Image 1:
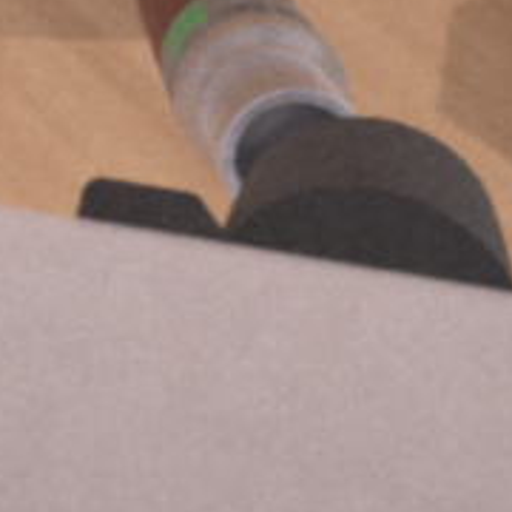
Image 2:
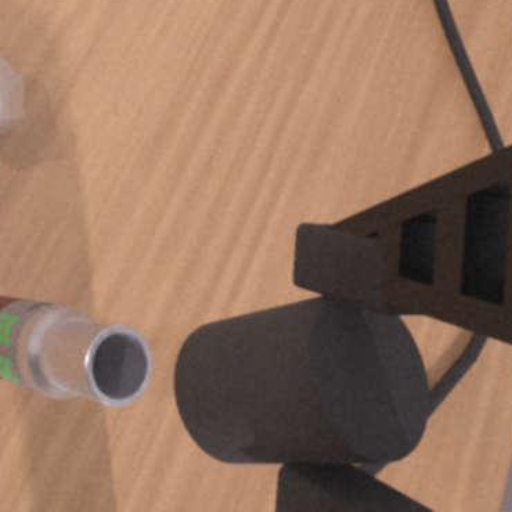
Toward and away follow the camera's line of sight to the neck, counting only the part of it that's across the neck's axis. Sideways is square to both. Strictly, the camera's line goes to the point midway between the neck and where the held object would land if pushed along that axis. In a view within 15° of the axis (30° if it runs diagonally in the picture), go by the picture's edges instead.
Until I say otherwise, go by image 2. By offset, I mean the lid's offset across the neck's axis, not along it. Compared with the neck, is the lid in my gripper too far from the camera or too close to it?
It's too far from the camera.
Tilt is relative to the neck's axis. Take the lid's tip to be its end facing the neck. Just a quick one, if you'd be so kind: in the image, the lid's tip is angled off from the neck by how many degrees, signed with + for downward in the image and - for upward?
+13°
